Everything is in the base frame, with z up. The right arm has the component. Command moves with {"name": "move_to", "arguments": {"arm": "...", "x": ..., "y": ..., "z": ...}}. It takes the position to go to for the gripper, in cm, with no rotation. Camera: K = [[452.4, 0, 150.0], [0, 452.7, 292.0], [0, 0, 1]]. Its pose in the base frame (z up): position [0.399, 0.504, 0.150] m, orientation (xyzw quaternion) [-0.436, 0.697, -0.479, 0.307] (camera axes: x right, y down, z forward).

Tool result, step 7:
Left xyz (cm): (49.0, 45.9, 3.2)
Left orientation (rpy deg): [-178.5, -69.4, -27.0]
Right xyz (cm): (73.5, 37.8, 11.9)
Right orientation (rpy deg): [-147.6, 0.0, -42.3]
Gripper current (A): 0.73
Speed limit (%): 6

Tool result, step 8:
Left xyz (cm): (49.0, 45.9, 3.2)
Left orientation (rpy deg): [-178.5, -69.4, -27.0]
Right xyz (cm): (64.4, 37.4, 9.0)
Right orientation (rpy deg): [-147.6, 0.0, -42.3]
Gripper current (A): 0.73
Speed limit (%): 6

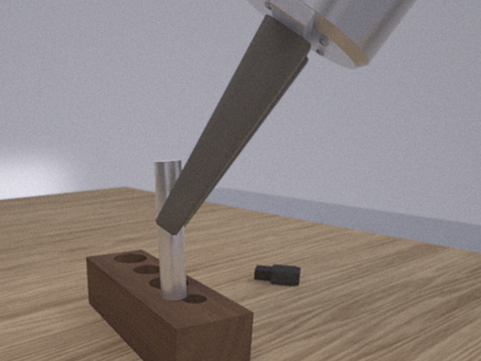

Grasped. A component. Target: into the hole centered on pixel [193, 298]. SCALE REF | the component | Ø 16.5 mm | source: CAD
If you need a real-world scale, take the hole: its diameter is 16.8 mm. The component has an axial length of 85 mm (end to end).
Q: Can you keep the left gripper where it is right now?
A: {"name": "move_to", "arguments": {"arm": "left", "x": 49.0, "y": 45.9, "z": 3.2}}

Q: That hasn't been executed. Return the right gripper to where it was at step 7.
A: {"name": "move_to", "arguments": {"arm": "right", "x": 73.5, "y": 37.8, "z": 11.9}}
